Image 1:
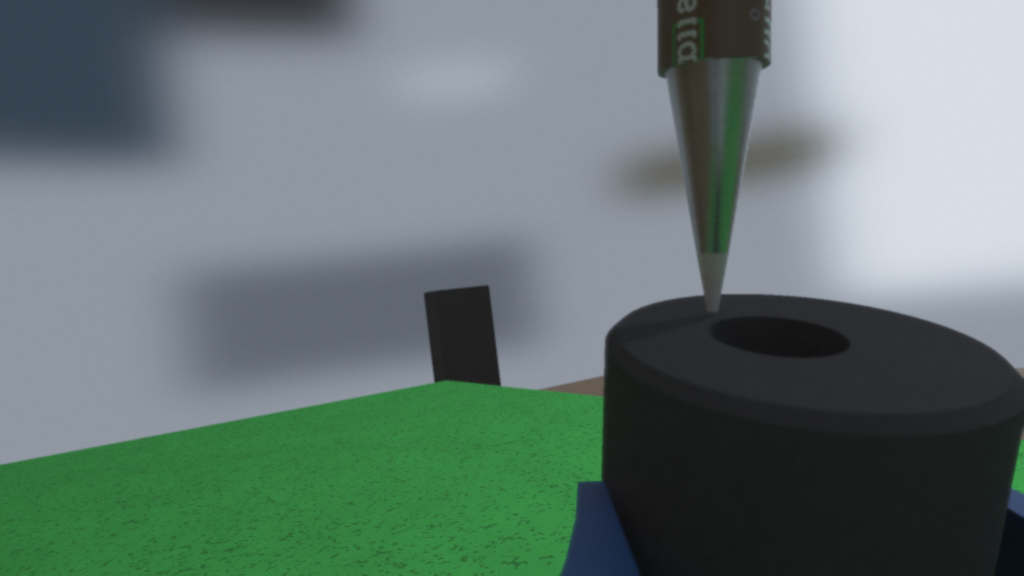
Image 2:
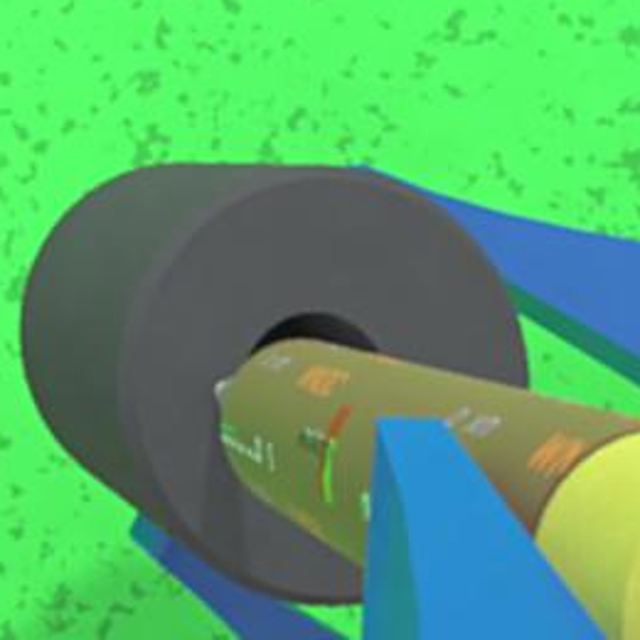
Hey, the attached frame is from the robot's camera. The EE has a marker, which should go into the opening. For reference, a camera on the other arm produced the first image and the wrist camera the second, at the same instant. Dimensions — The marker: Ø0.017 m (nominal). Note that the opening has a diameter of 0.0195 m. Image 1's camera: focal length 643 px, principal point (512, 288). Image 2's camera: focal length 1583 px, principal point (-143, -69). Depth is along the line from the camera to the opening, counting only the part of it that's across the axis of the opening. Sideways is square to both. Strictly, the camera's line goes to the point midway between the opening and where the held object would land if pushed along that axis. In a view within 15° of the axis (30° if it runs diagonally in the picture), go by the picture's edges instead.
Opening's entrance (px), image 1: (777, 335)
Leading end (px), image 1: (712, 311)
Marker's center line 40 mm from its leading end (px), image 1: (712, 59)
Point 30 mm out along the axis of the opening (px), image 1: (796, 126)
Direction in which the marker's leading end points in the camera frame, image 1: [0.03, 0.99, 0.11]
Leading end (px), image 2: (222, 390)
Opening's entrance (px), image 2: (316, 390)
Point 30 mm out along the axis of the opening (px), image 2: (428, 432)
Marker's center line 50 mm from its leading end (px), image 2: (338, 441)
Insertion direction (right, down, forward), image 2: [-0.12, 0.14, 0.98]
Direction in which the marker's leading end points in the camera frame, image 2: [0.01, 0.19, 0.98]
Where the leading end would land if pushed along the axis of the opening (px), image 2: (220, 389)
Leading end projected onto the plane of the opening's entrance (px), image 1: (712, 315)
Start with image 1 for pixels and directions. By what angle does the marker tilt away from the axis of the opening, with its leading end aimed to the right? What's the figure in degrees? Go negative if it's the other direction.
3.9
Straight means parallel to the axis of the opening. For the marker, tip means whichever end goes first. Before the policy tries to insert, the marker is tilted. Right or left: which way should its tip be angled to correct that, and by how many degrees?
Left, 3.9 degrees
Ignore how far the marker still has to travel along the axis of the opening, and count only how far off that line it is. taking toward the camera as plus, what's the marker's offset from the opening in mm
-7.8 mm
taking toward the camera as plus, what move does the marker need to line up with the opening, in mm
+7.8 mm
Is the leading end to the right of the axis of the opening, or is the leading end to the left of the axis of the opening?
Left
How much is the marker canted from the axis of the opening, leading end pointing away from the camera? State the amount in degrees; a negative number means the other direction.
-6.7
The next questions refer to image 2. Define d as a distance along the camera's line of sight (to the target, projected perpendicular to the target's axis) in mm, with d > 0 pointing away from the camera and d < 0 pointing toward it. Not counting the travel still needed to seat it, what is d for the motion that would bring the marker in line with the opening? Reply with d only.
11.7
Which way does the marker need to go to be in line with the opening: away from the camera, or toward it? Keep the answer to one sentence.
It needs to go away from the camera.
